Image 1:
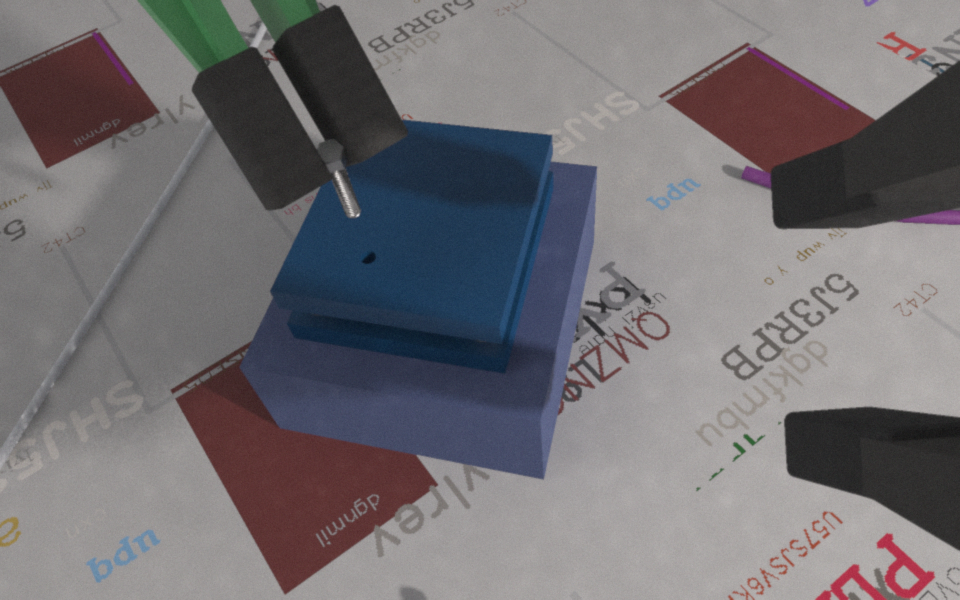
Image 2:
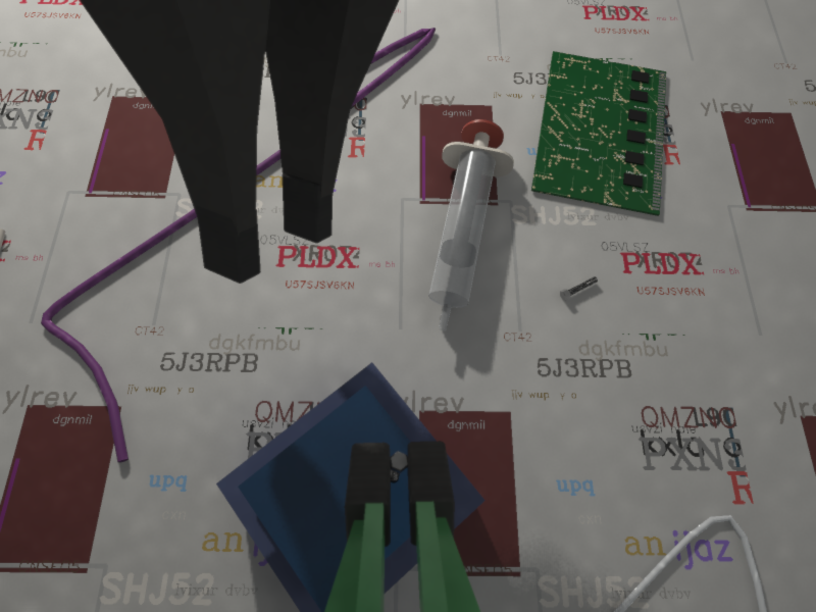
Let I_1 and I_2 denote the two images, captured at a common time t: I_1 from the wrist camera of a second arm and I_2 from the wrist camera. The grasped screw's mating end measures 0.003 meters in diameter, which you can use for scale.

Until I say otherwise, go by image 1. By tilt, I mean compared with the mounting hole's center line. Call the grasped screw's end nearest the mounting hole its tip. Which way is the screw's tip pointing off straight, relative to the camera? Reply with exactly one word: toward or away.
away

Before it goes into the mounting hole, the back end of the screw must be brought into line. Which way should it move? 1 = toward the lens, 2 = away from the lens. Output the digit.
2

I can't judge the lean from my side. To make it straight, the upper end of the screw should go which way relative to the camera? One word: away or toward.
away
